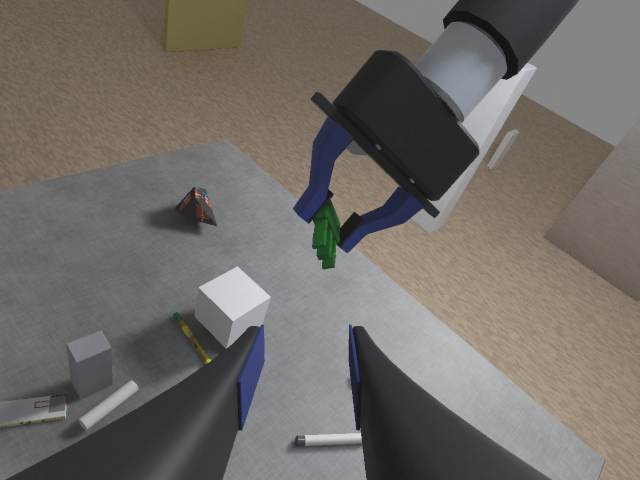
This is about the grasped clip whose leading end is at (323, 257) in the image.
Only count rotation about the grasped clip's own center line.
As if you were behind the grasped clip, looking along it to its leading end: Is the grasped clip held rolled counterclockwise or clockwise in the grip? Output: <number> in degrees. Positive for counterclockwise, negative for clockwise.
+25
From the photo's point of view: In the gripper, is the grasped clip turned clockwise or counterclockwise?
clockwise
